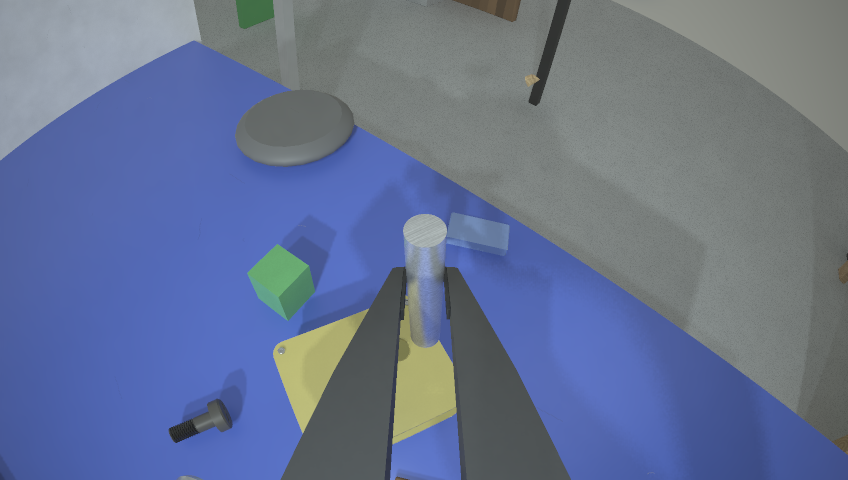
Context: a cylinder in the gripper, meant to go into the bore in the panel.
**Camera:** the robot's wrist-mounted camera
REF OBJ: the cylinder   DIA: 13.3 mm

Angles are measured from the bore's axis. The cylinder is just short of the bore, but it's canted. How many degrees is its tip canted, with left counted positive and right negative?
-6°
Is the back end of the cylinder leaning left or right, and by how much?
Left, 6°
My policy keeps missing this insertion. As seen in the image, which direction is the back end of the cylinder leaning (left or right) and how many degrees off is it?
Left, 6 degrees
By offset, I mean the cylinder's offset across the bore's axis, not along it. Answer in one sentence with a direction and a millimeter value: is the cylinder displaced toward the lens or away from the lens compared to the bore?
It is displaced 9.1 mm toward the lens.
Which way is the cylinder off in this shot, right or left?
It's off to the right.
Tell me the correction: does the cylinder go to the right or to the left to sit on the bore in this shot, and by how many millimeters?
To the left, 12.5 millimeters
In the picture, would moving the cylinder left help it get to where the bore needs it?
Yes
